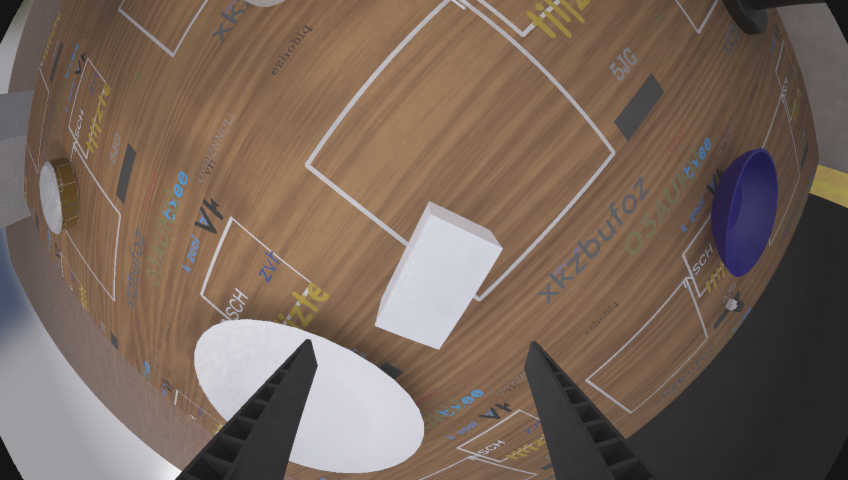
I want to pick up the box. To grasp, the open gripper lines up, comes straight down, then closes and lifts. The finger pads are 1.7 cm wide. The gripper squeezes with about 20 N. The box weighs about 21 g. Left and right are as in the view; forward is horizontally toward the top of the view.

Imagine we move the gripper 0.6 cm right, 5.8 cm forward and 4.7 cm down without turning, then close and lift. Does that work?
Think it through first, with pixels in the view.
Open fingertips: (338, 204) and (526, 206)
Their height above the table: 1.7 cm
Way in: clear.
The fingers overlap it by 1.3 cm from their tips.
They meet a corner or a slope.
That's too steep for friction to hold.
Answer: No

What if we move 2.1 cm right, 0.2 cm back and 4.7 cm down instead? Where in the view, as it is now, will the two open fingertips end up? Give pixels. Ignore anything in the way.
(374, 305) and (536, 304)

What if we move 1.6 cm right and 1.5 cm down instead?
(354, 336) and (548, 333)
